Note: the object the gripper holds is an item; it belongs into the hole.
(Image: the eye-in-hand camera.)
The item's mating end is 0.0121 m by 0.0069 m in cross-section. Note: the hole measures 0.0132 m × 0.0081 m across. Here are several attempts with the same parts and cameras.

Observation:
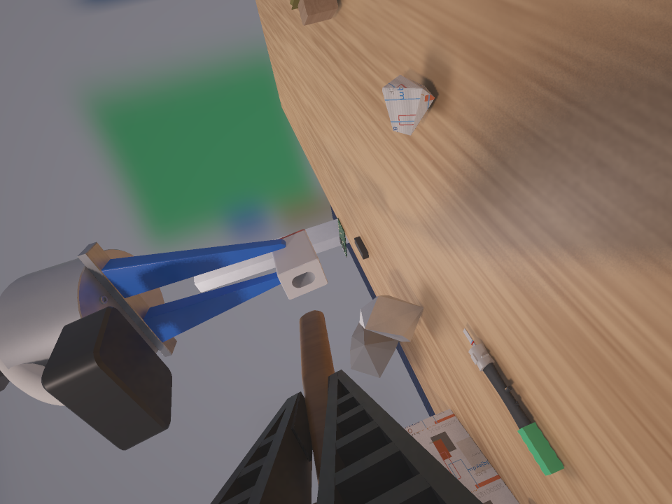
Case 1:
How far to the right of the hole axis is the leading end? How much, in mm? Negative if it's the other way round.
-2

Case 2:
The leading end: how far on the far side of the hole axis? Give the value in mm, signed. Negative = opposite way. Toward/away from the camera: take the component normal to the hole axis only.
1

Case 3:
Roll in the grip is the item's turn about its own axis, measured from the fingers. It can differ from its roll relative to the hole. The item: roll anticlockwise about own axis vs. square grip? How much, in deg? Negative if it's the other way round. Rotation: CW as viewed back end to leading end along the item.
-7

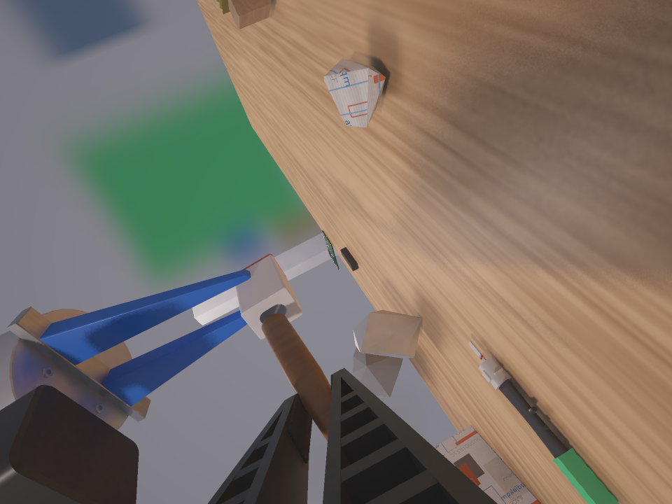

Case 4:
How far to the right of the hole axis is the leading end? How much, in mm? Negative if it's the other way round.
-1

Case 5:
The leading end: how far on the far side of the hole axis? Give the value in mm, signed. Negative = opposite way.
2

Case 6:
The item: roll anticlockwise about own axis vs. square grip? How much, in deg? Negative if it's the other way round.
-6

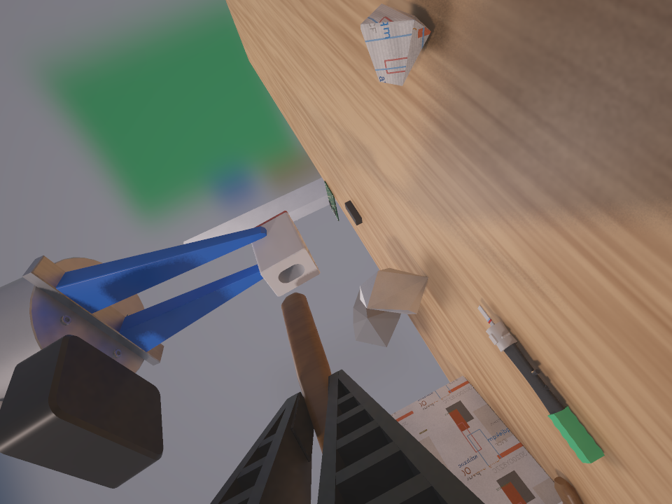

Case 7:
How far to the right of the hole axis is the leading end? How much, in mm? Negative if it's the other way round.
-4

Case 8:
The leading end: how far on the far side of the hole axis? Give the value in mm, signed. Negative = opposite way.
7

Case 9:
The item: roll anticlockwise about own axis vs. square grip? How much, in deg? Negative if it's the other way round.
0

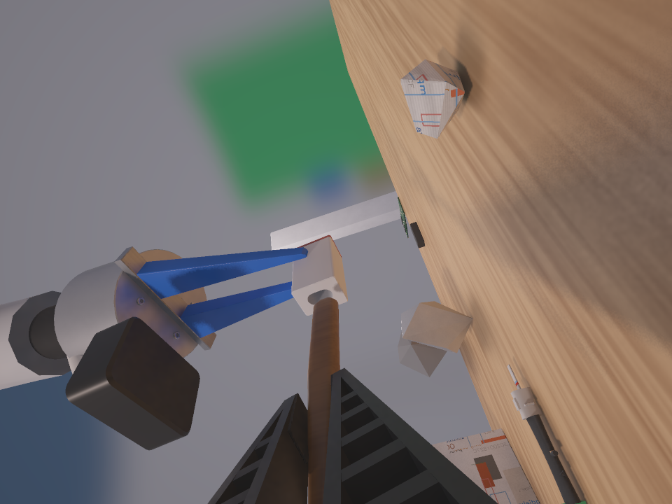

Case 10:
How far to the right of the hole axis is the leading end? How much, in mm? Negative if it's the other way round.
3

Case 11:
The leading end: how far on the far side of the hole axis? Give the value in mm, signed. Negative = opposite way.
-5

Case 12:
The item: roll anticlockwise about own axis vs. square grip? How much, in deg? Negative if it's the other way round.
-2

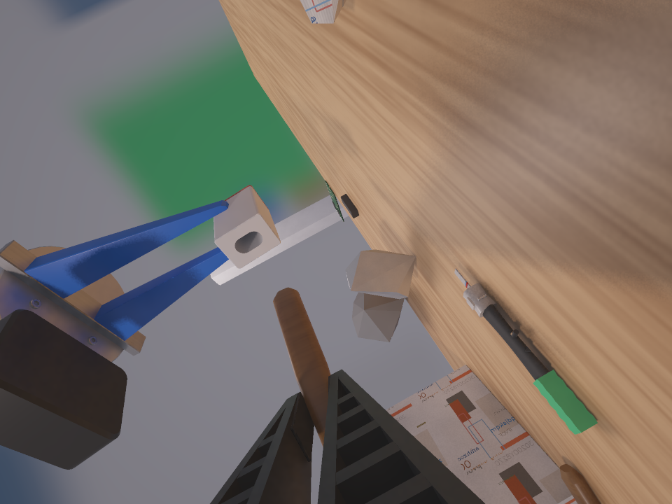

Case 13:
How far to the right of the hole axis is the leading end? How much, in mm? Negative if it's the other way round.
9

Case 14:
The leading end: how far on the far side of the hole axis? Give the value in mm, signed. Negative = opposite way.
21

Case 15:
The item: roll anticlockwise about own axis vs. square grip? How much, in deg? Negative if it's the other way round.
-7

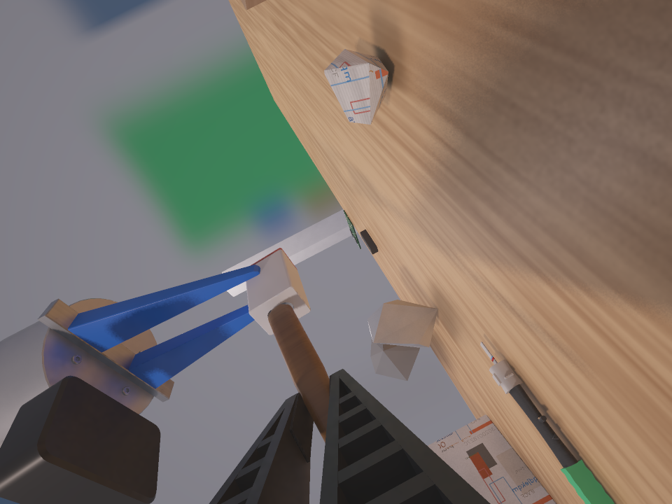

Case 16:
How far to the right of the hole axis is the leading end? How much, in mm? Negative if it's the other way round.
-1

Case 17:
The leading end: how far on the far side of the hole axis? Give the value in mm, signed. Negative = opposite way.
-2

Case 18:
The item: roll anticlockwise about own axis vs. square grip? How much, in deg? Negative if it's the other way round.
0

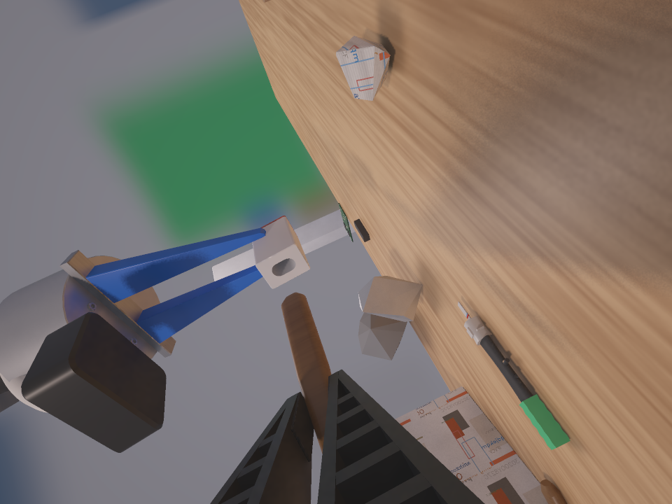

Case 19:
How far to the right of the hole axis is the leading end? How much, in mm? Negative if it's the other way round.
0

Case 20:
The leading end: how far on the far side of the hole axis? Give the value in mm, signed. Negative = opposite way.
0

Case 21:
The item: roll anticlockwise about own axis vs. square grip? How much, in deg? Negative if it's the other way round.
0
